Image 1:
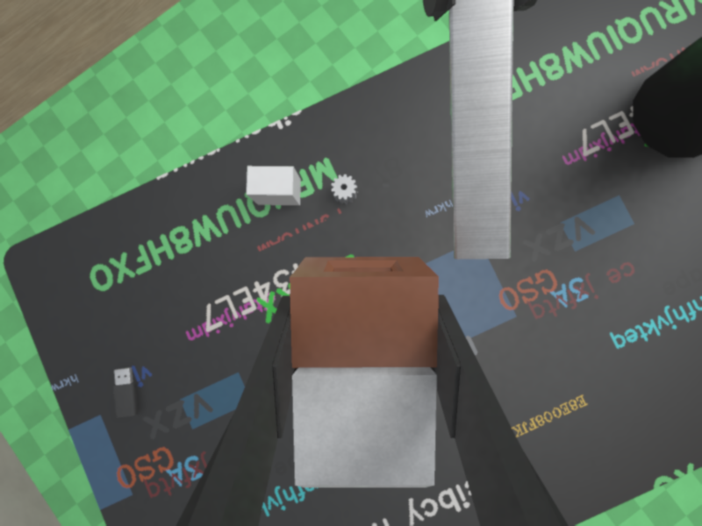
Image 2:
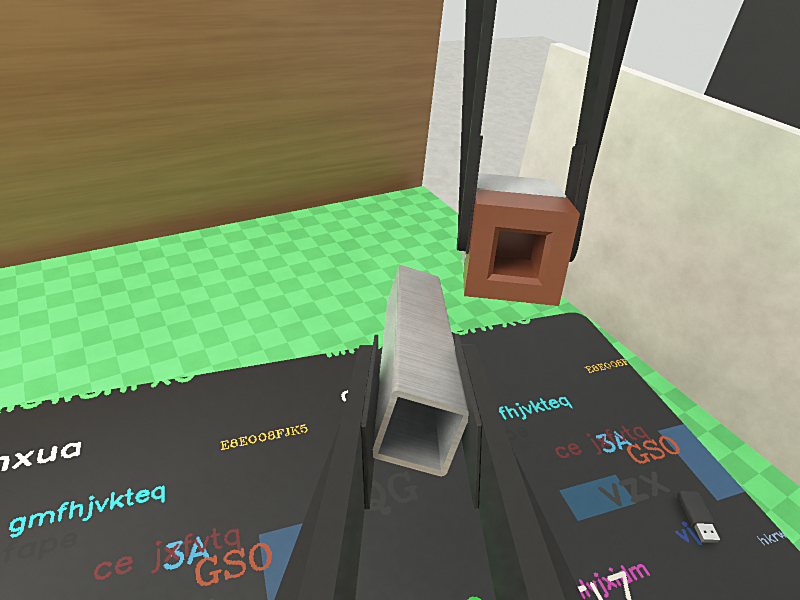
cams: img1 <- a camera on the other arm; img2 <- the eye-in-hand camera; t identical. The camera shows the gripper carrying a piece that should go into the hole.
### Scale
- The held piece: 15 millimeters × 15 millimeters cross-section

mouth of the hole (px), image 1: (362, 265)
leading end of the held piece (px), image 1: (480, 251)
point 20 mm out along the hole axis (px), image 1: (362, 186)
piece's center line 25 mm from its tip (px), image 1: (480, 163)
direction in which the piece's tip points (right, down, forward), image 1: [0.08, 0.96, 0.27]
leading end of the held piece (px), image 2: (413, 290)
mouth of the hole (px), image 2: (519, 256)
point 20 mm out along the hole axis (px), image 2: (526, 279)
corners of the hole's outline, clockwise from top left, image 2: (499, 232), (547, 236), (538, 280), (492, 275)
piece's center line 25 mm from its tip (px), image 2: (414, 314)
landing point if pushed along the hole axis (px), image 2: (413, 289)
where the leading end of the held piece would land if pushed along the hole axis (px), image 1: (480, 256)

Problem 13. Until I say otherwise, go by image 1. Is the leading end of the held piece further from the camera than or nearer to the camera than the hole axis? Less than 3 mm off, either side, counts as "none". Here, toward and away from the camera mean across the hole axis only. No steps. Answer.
further

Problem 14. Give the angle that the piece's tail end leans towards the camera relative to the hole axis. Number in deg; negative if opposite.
8

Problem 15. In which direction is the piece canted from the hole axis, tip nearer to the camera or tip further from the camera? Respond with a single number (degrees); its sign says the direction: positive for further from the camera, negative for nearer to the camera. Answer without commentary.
8

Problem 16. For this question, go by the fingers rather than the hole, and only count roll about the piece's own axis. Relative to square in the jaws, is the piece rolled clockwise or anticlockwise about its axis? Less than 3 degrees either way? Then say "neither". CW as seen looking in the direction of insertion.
clockwise

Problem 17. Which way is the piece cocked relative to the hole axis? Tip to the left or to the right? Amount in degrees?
right, 3 degrees

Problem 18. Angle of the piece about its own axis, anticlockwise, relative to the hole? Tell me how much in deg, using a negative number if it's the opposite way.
-13
